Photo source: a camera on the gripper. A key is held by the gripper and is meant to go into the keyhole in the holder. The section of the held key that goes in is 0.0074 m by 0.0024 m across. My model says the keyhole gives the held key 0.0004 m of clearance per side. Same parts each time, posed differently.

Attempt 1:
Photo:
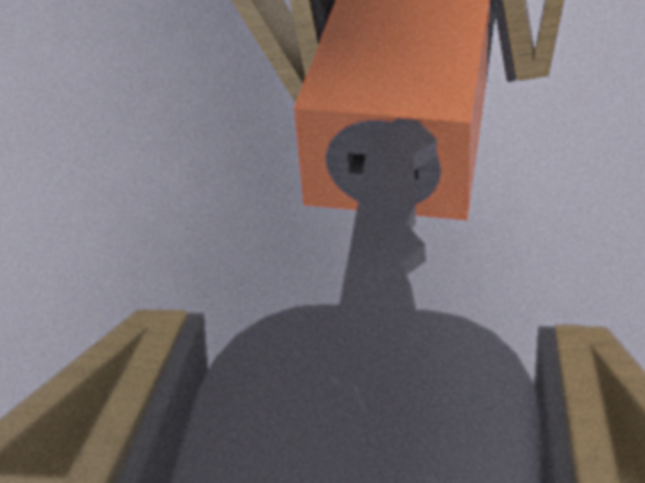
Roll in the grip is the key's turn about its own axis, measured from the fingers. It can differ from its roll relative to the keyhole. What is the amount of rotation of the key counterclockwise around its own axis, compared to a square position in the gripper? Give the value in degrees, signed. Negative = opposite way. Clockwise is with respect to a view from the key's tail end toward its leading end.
0

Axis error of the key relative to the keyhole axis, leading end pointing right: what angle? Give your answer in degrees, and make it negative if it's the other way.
-4

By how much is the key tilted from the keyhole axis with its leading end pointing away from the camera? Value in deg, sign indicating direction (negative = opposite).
-2

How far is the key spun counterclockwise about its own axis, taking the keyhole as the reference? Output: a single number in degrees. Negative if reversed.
0

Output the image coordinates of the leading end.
(407,126)

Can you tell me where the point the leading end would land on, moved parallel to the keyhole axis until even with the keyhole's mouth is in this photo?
(409,119)

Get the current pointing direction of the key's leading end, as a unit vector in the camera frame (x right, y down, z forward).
[0.08, -0.57, 0.82]

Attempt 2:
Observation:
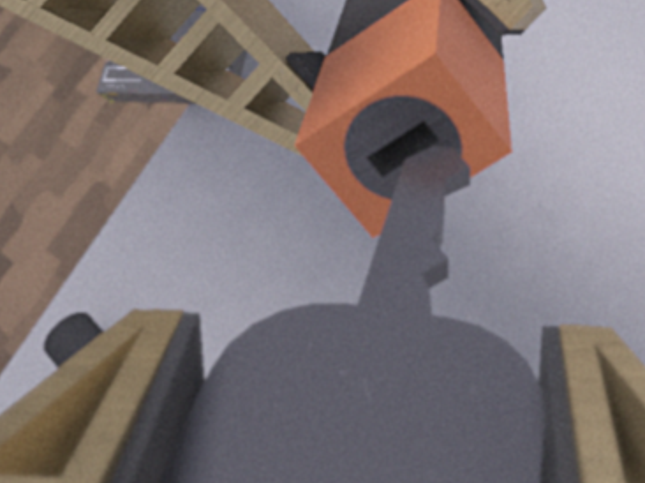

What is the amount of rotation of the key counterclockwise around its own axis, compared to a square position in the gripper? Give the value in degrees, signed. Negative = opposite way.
+1

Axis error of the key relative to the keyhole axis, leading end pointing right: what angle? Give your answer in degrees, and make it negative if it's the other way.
+7

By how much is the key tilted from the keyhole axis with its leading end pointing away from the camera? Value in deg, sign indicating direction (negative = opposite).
-9

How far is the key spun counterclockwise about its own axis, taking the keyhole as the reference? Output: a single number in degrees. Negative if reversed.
-37

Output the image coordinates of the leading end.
(443,156)

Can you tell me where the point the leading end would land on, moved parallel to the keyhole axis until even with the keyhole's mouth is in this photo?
(443,147)

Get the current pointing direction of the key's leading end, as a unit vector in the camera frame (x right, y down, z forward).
[0.18, -0.46, 0.87]

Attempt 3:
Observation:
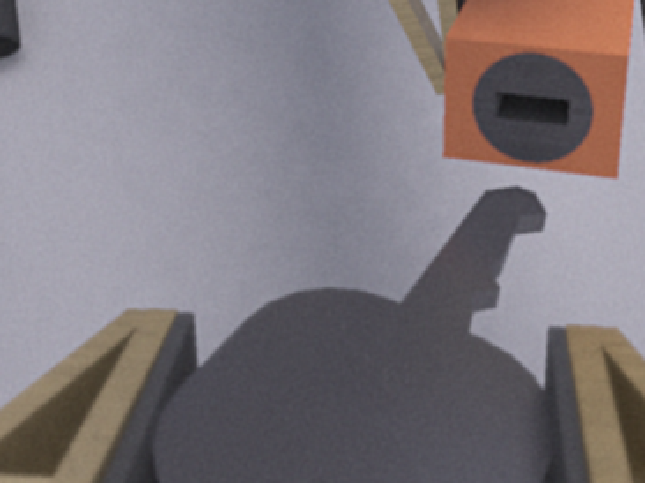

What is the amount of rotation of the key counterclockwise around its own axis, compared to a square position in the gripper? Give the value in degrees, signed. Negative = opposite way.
-8

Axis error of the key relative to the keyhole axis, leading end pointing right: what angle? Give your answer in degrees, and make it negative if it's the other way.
+11

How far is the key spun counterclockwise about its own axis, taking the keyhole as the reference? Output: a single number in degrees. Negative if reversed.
-8

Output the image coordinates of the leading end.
(524,198)

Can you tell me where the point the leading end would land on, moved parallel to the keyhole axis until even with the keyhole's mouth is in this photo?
(527,184)

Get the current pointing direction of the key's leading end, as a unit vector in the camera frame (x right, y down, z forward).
[0.41, -0.30, 0.86]
